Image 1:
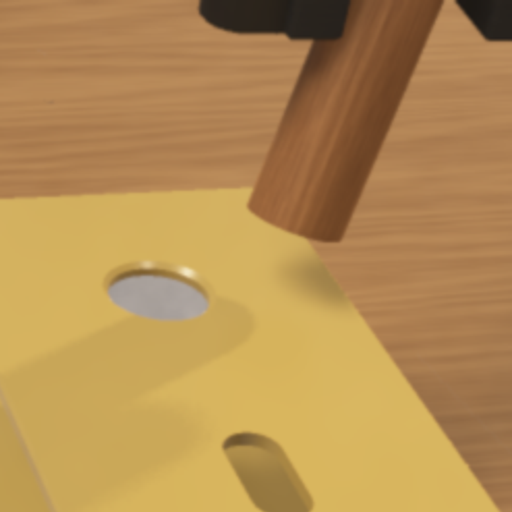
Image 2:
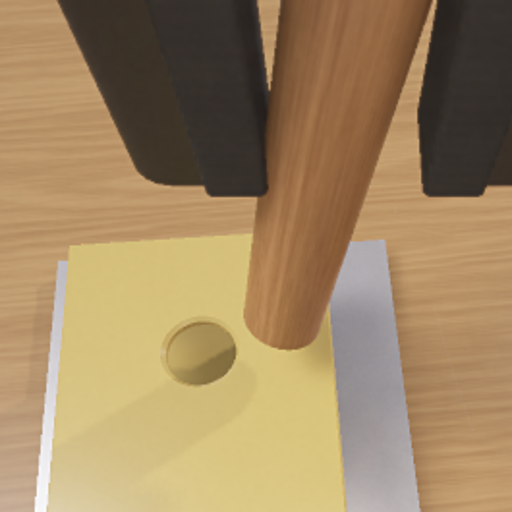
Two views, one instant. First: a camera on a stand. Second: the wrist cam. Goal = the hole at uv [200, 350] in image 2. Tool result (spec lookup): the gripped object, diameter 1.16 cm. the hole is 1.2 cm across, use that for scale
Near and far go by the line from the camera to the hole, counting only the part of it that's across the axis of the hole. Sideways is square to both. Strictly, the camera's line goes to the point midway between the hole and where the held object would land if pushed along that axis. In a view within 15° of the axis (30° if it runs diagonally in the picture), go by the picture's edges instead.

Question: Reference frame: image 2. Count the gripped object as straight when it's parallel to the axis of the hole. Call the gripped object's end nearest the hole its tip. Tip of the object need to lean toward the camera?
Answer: No

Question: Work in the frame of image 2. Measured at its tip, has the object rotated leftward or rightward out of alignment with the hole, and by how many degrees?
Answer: Leftward, 17°

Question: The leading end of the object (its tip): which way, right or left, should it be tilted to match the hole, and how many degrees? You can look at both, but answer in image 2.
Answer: Right, 17°

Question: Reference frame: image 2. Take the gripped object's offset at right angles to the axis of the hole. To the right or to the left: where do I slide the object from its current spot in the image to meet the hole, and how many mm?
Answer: To the left, 14.0 mm

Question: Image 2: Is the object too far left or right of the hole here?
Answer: right

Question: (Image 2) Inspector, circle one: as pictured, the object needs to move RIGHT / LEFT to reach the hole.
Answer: Left
